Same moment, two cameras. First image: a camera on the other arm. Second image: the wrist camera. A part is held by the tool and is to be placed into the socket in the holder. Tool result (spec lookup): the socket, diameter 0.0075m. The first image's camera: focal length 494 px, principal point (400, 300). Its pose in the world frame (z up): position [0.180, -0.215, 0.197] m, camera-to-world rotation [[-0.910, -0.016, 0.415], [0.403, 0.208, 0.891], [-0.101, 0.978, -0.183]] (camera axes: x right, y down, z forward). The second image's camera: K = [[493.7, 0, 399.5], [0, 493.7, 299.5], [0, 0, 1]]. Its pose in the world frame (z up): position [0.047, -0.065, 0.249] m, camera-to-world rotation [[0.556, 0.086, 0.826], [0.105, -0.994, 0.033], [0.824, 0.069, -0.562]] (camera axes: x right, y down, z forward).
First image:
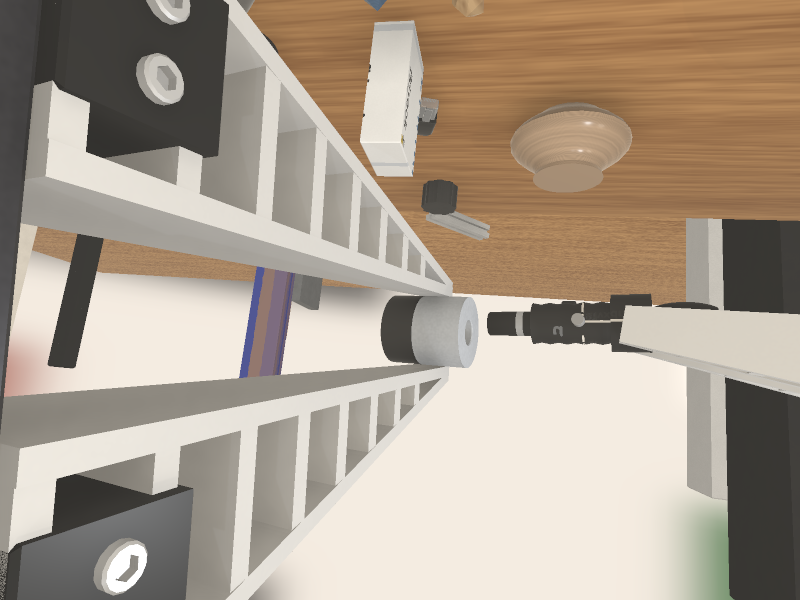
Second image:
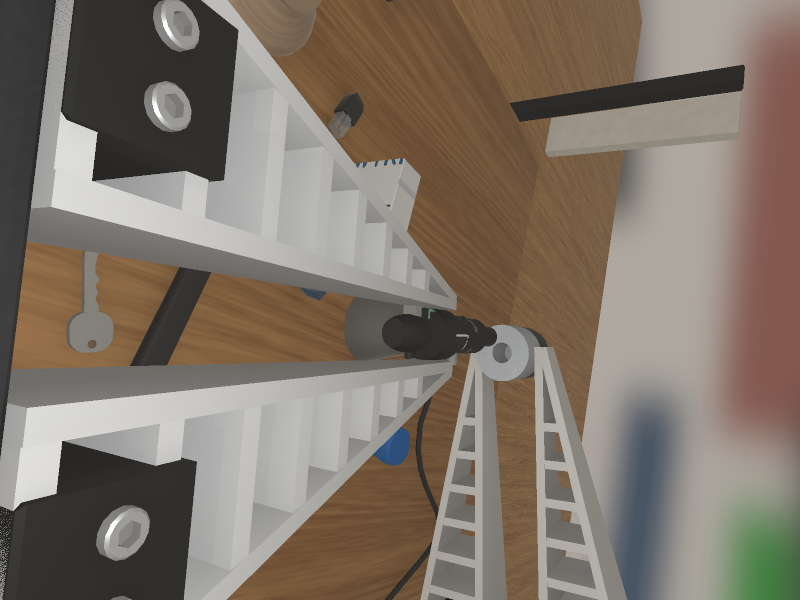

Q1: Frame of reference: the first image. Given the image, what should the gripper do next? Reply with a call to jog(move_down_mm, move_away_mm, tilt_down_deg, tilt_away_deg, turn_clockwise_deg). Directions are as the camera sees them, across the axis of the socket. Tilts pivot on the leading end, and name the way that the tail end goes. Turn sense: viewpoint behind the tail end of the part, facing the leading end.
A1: jog(2.9, -6.0, 3, 0, 0)
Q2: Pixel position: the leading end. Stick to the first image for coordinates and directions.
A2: (489, 323)
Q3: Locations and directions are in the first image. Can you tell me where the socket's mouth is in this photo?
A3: (468, 332)
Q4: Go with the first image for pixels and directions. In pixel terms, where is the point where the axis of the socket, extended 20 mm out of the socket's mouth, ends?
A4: (538, 336)
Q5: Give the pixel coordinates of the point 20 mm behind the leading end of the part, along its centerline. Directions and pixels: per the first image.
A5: (558, 323)
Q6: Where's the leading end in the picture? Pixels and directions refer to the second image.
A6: (488, 336)
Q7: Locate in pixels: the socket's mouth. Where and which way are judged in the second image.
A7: (501, 352)
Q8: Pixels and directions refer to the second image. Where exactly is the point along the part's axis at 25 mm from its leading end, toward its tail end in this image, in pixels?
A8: (454, 335)
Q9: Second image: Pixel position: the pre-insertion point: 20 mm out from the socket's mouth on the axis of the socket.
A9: (478, 352)
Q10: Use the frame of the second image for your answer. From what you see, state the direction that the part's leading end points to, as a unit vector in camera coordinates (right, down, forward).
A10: [0.59, 0.08, 0.80]
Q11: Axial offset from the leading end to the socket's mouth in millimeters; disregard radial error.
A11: 4.6 mm
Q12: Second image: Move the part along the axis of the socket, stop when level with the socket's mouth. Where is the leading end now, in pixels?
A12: (493, 336)
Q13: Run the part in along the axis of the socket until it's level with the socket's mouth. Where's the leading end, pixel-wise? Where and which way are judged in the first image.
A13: (474, 323)
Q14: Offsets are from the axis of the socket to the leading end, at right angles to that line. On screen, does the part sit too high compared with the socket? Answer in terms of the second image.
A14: Yes
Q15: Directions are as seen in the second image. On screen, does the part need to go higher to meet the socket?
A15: No
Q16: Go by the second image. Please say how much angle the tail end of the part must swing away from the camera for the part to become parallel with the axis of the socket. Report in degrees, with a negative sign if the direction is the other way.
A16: -3
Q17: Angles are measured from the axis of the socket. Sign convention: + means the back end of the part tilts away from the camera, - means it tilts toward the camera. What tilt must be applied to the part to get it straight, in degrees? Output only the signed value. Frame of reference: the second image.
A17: -3
